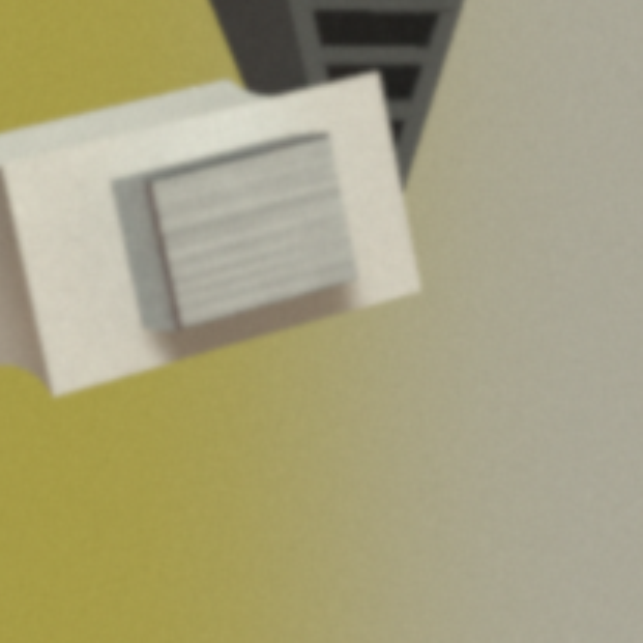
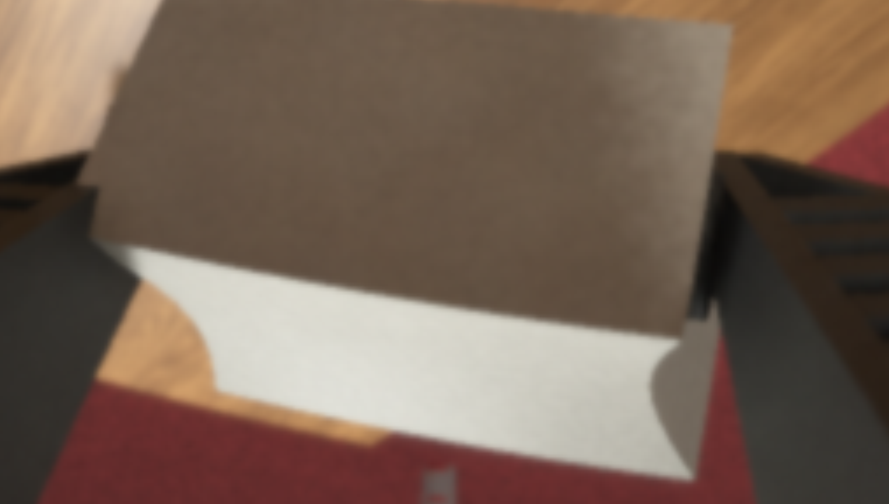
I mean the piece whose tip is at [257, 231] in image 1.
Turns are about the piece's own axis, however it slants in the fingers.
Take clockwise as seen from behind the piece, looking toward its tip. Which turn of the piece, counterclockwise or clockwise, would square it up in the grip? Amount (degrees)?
counterclockwise, 12 degrees
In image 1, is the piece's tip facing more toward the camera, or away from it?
toward
